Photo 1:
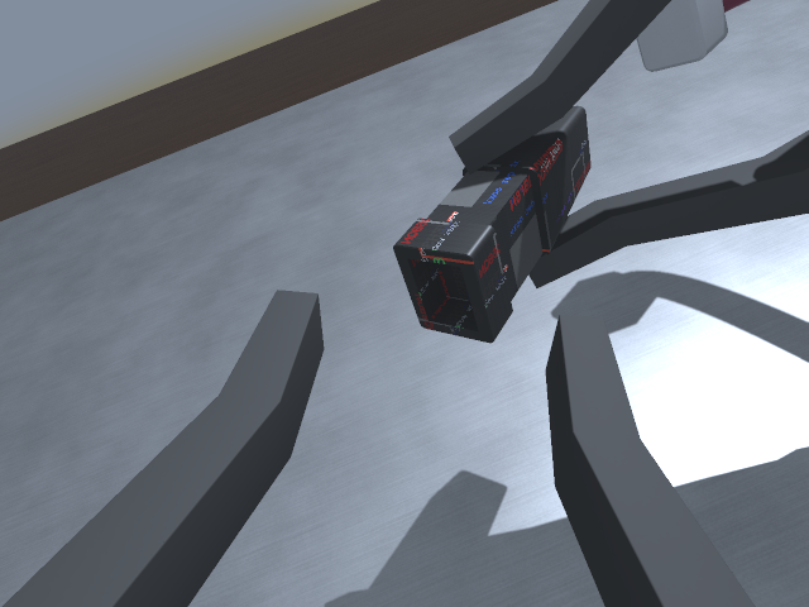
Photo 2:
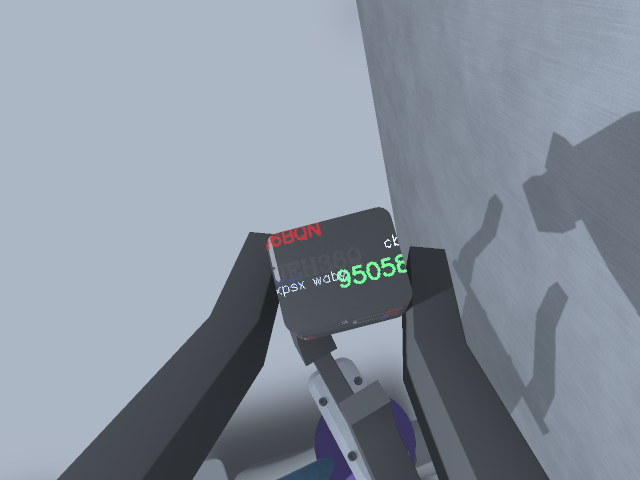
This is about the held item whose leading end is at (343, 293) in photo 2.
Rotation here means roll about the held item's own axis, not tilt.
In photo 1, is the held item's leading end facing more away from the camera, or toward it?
Toward
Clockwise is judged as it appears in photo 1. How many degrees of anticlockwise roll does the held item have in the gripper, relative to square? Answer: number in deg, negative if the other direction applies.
-20
